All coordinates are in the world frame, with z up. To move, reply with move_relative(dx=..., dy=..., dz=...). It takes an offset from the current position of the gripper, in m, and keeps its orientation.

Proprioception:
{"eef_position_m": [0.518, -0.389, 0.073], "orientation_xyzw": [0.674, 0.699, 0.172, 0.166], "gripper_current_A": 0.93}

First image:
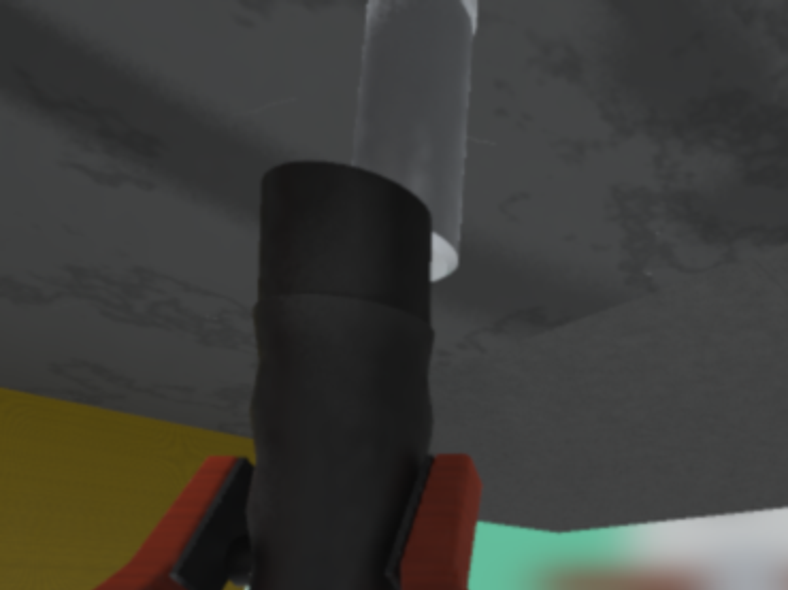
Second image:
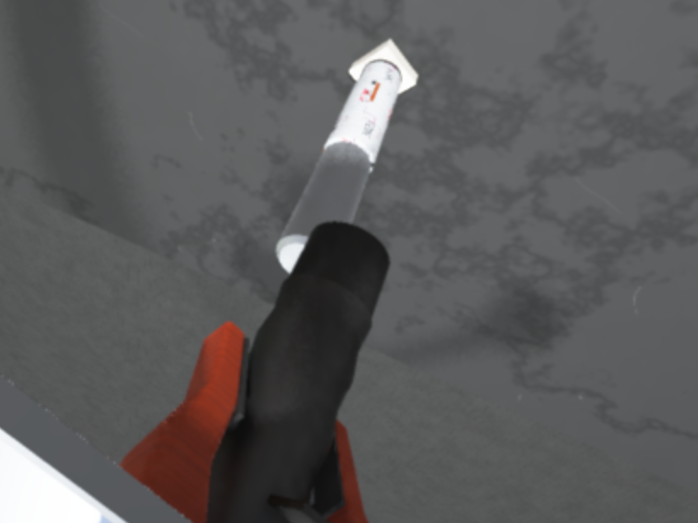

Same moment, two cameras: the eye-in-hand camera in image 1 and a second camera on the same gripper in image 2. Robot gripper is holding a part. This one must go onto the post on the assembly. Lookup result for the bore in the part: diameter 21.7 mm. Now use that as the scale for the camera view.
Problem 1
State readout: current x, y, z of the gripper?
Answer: [0.518, -0.389, 0.073]
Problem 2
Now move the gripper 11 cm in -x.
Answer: move_relative(dx=-0.110, dy=0.000, dz=0.000)
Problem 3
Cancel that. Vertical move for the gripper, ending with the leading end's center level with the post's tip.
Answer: move_relative(dx=0.000, dy=0.000, dz=-0.002)
